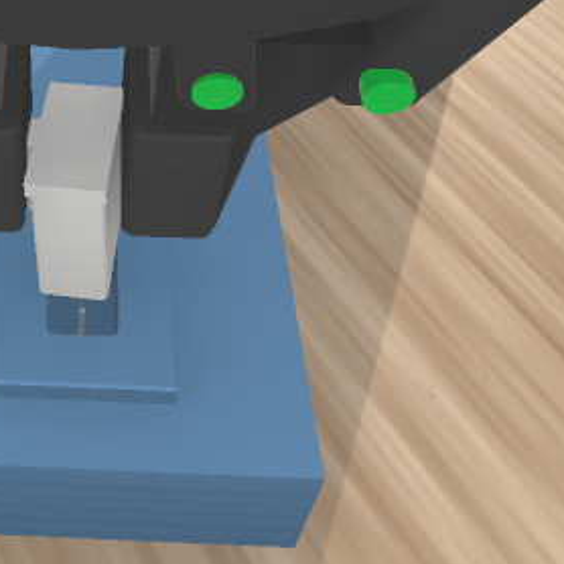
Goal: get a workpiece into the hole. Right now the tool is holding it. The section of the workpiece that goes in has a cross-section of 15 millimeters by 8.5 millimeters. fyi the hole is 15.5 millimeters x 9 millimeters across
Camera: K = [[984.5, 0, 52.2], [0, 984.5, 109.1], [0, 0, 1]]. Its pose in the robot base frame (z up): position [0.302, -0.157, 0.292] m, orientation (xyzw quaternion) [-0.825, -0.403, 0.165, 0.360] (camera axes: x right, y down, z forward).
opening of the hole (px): x=83, y=283
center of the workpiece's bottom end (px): x=82, y=250
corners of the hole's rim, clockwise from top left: x=50, y=235, x=117, y=238, x=118, y=336, x=45, y=333
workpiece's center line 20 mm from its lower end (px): x=76, y=140
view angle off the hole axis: 37 degrees
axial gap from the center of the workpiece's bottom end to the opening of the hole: 4.0 mm
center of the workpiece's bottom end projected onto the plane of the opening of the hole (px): x=80, y=269
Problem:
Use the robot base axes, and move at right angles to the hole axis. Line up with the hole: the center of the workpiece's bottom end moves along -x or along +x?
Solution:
+x
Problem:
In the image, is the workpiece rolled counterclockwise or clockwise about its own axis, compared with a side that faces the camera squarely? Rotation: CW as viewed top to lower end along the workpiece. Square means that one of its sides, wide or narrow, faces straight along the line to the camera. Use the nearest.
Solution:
clockwise
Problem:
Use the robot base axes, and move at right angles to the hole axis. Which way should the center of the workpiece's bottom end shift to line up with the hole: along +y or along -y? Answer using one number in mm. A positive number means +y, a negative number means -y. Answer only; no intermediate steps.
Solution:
-1.3
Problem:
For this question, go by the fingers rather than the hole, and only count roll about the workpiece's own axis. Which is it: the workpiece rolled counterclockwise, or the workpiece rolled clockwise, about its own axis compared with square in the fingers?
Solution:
clockwise
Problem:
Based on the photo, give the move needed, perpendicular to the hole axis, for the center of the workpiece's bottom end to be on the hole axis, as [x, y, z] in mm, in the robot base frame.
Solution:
[2.0, -1.3, 0.0]
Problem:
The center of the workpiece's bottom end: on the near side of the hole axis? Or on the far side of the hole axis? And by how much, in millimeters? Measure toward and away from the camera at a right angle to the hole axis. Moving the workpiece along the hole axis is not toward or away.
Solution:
far side, 2.3 mm
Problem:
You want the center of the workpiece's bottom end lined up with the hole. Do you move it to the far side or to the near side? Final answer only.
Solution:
near side
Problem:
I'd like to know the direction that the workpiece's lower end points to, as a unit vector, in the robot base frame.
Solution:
[0.04, 0.06, -1.00]
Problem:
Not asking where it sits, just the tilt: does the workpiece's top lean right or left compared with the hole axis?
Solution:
left
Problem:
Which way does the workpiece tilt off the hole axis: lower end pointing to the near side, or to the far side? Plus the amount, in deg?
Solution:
far side, 1 degree
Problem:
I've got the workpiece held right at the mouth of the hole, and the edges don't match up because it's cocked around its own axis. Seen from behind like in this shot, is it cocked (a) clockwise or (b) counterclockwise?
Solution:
a
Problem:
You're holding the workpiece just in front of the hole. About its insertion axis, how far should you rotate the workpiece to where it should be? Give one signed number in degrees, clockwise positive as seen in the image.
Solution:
-8°
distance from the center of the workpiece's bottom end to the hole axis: 2.3 mm
